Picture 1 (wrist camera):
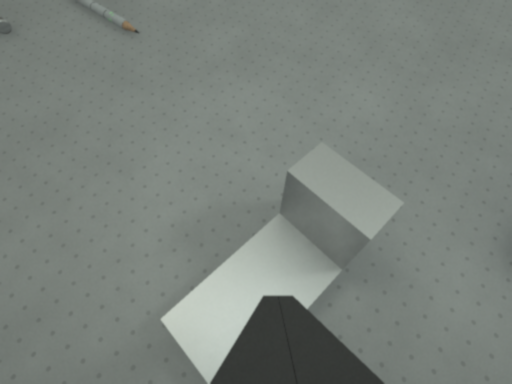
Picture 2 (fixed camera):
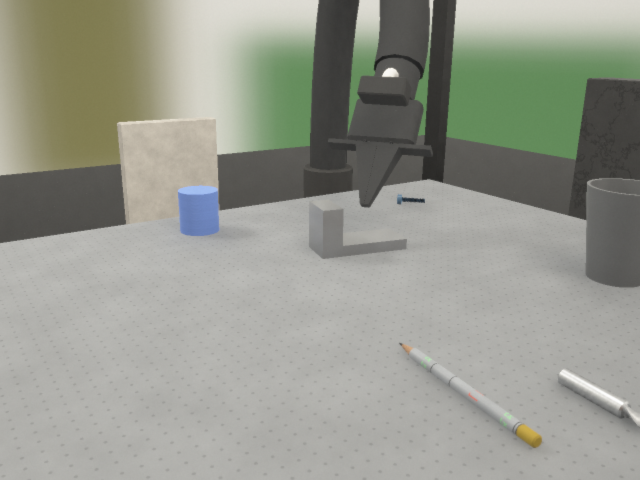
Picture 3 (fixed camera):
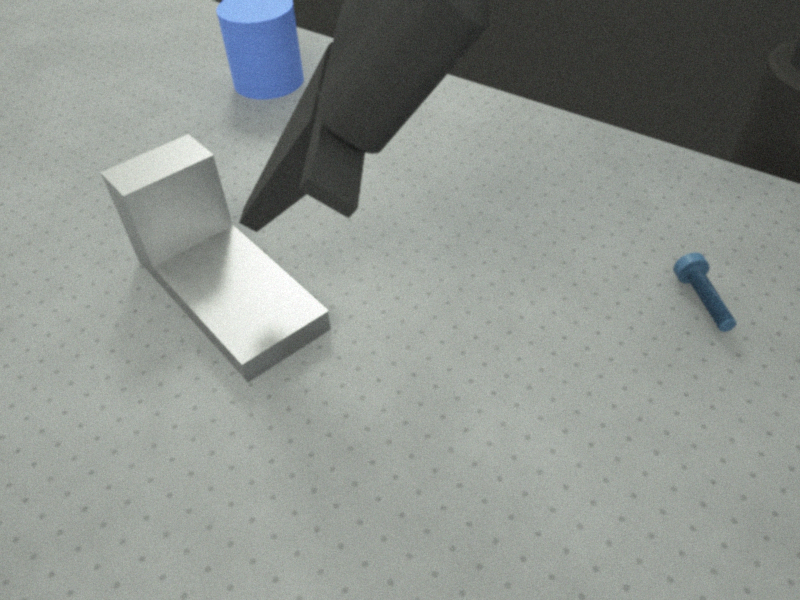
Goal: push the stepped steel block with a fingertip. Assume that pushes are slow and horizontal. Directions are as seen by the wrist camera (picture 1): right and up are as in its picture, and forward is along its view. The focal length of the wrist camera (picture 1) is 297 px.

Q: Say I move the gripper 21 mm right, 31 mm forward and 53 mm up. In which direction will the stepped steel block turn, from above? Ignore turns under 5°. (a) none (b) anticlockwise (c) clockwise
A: a

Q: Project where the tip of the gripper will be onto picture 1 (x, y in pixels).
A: [316, 172]
